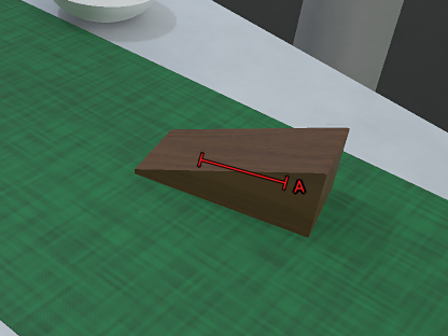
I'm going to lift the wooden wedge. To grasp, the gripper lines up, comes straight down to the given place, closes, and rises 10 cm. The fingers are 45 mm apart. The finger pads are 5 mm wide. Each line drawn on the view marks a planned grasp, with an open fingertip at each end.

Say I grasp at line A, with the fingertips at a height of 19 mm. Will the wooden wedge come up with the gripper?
No
